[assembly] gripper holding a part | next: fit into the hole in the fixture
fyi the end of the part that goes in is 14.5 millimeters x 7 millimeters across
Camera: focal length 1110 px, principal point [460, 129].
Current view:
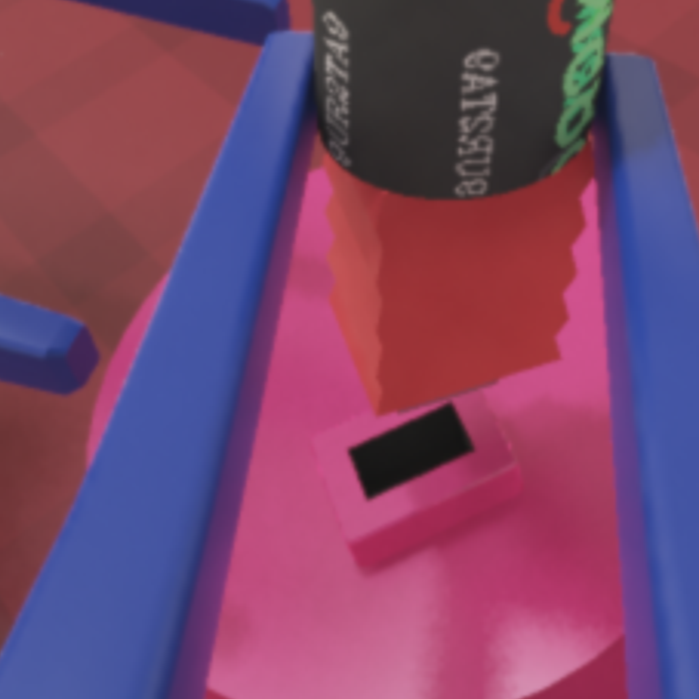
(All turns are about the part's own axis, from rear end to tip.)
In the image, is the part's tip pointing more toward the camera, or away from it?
Away
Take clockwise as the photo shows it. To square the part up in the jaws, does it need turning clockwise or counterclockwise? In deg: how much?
Clockwise, 25 deg
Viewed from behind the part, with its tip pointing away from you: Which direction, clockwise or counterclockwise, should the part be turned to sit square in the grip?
Clockwise
